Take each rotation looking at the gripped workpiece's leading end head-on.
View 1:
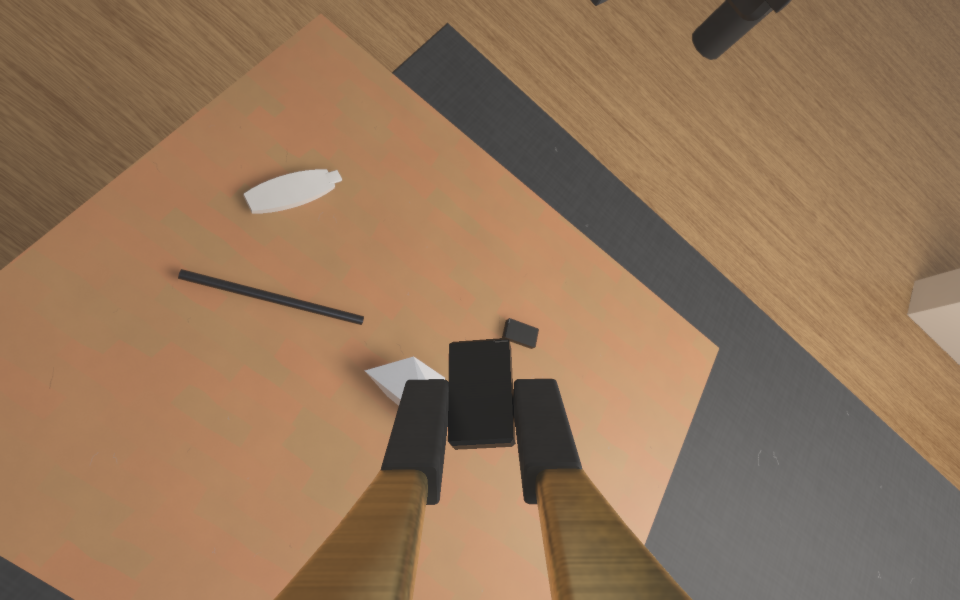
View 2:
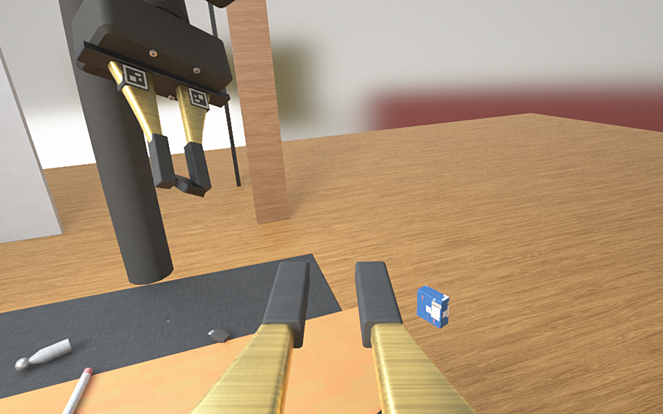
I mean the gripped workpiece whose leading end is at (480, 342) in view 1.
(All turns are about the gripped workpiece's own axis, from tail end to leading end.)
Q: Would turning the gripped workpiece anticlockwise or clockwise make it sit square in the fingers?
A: Anticlockwise
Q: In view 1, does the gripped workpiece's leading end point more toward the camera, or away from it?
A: Away
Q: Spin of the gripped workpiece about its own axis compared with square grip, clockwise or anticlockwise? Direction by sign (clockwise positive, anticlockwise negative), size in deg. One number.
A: 8
